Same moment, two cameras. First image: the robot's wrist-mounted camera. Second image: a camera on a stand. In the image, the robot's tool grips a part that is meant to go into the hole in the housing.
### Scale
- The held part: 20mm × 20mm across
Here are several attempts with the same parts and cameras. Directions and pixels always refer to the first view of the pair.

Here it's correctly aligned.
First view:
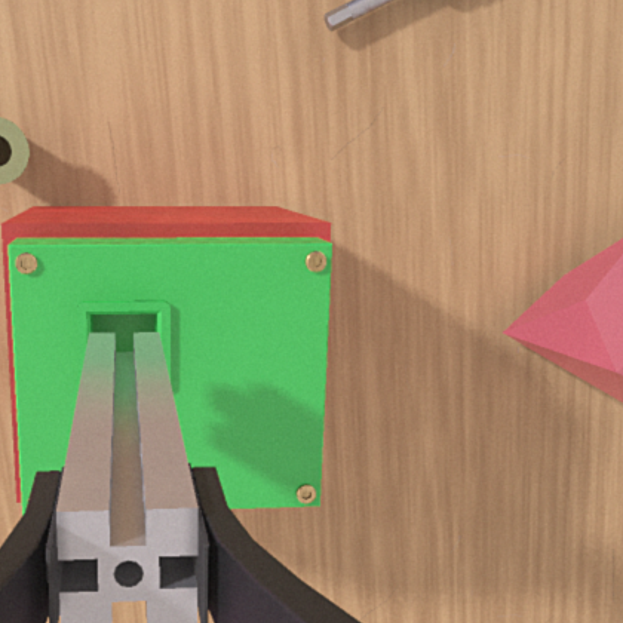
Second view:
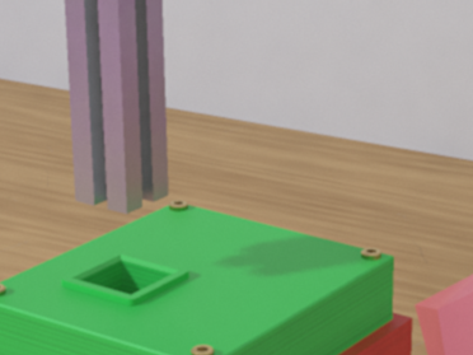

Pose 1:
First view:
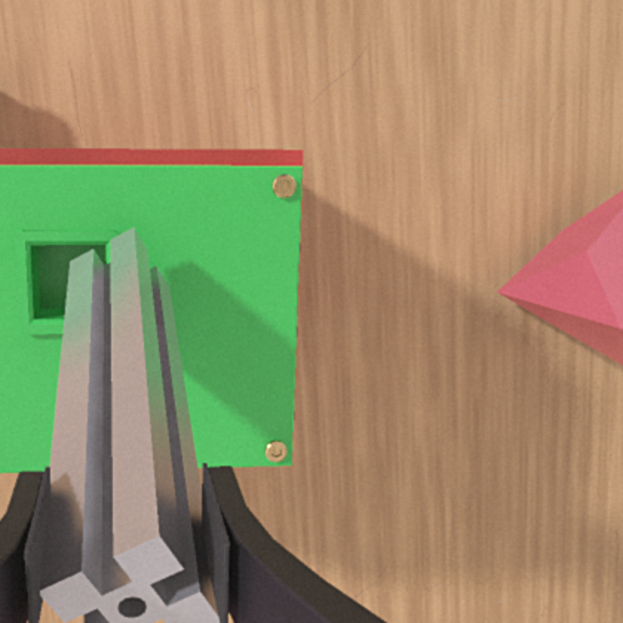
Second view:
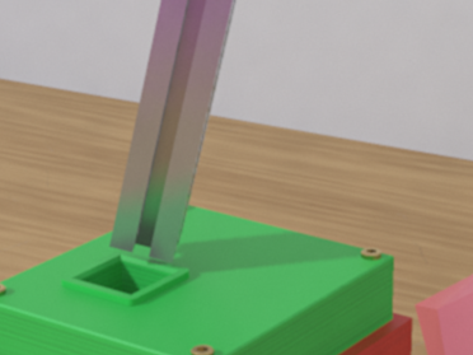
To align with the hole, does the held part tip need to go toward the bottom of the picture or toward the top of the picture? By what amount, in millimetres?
down, 3.2 mm

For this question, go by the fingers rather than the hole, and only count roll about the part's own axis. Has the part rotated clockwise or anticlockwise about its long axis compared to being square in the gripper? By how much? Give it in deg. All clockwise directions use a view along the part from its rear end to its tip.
anticlockwise, 29°

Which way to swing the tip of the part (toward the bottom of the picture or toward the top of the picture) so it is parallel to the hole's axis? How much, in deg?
down, 16°

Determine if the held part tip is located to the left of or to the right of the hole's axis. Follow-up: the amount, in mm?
right, 14.5 mm

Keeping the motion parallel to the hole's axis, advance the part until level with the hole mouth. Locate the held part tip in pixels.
(120, 271)

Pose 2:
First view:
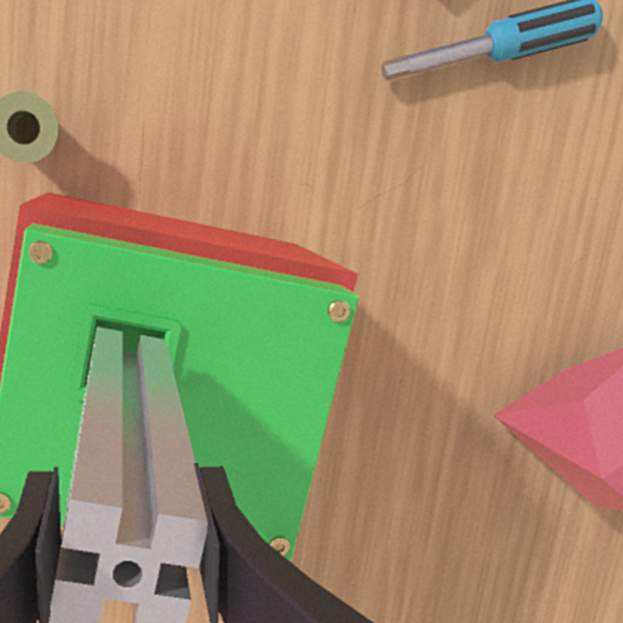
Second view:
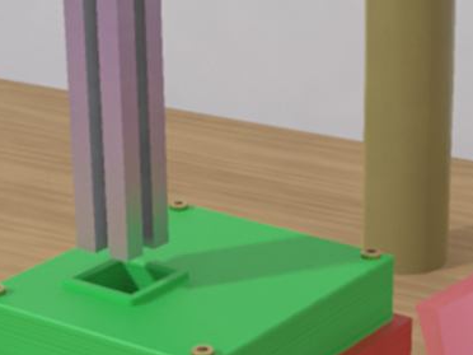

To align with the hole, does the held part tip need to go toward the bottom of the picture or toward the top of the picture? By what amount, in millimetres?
down, 0.4 mm

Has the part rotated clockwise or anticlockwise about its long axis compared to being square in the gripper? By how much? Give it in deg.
clockwise, 12°

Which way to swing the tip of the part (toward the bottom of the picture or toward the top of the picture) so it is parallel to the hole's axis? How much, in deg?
0°

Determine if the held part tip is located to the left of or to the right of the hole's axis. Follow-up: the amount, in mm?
0.0 mm

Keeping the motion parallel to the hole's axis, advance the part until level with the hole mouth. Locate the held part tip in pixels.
(124, 359)

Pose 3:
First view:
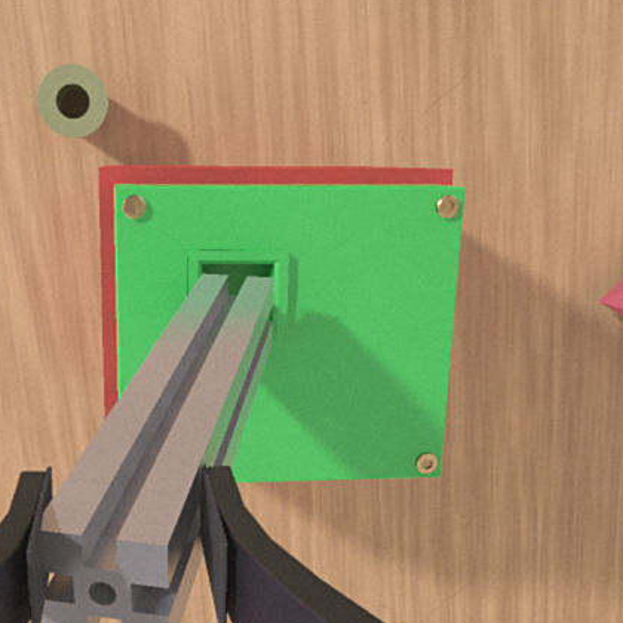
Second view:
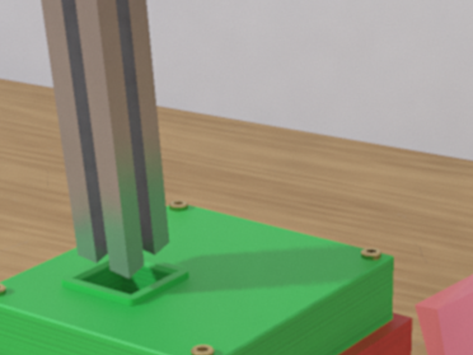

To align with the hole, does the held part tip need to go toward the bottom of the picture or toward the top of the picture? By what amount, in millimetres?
up, 1.0 mm

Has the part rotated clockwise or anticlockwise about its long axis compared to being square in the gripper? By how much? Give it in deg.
anticlockwise, 1°

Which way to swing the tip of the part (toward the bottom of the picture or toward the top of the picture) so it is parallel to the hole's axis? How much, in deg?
down, 10°

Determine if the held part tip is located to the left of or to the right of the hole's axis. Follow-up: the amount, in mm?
left, 1.5 mm

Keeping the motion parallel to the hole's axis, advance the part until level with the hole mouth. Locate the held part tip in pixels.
(232, 304)
